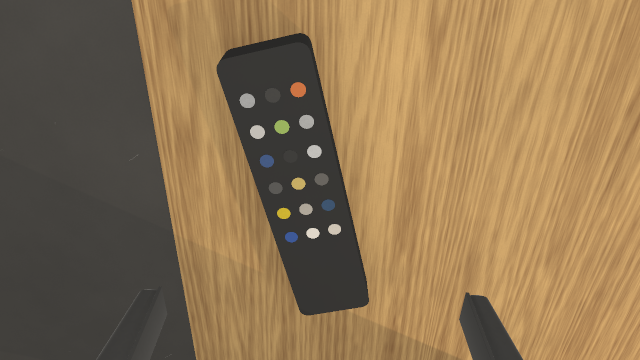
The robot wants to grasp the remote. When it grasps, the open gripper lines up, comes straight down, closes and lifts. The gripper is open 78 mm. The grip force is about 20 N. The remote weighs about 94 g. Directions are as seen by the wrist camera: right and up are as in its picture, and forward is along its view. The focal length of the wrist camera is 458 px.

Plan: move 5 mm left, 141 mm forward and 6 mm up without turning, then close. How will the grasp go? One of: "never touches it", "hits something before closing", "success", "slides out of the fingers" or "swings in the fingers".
success

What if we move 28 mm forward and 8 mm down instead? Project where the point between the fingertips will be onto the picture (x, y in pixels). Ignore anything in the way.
(315, 305)
